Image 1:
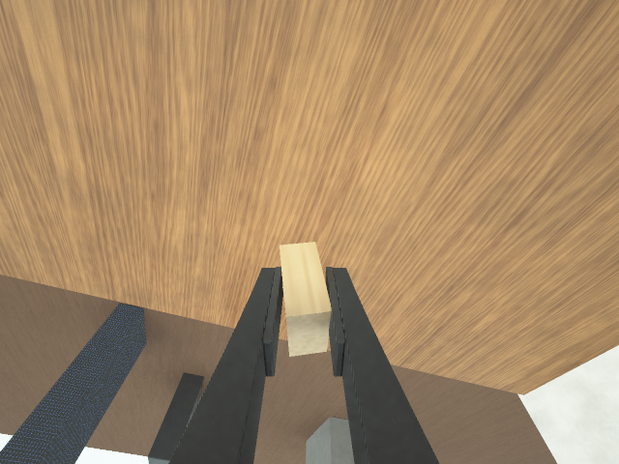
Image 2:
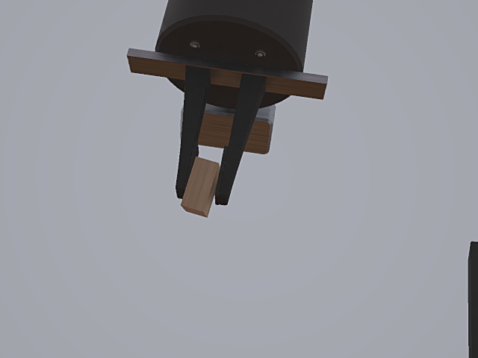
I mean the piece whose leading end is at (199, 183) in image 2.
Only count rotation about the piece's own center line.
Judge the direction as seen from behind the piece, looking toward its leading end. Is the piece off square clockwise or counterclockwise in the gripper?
counterclockwise
